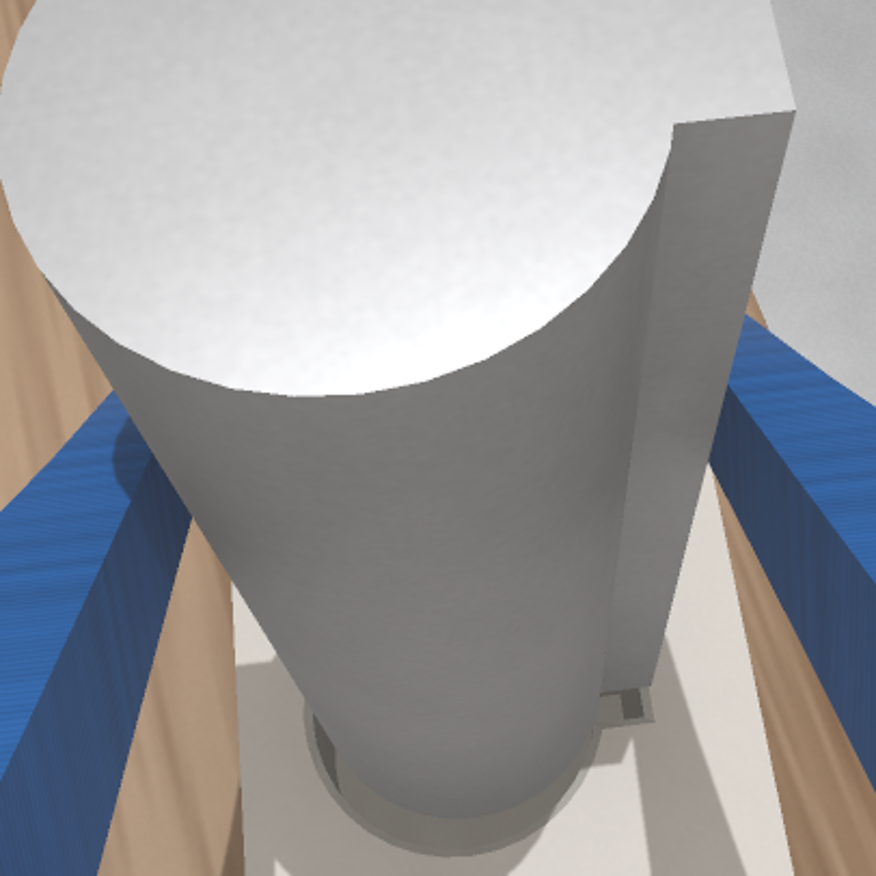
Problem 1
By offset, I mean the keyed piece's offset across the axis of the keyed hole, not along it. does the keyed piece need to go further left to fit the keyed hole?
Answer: yes
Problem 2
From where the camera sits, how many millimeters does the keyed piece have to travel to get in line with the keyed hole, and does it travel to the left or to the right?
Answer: 0.8 mm, to the left
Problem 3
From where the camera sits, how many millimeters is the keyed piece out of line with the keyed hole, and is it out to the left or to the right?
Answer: 0.8 mm, to the right
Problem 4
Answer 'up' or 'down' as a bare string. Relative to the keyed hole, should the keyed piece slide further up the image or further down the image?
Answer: down
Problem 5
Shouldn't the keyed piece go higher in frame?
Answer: No
